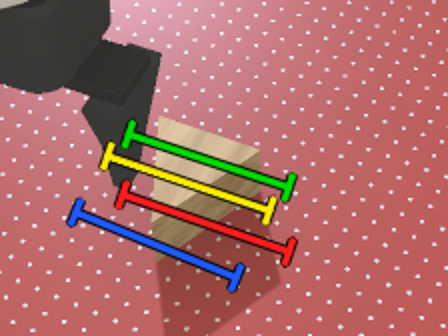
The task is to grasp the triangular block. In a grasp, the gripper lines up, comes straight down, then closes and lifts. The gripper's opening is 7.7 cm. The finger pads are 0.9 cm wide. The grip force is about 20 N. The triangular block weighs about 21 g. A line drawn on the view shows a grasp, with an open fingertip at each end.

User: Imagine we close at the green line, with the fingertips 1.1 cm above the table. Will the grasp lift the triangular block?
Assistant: Yes.
